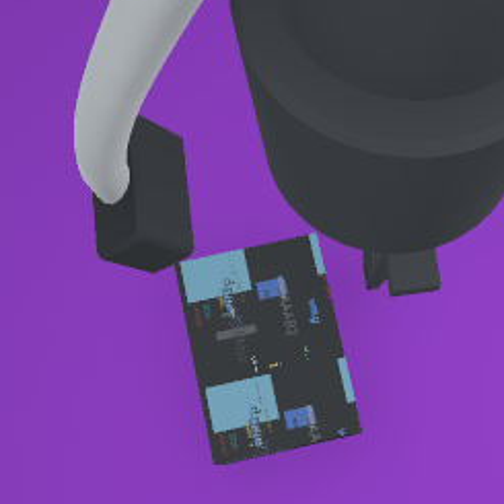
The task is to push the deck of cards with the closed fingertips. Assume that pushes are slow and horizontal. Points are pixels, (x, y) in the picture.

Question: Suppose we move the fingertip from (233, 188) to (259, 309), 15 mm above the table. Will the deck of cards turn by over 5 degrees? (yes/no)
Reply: no
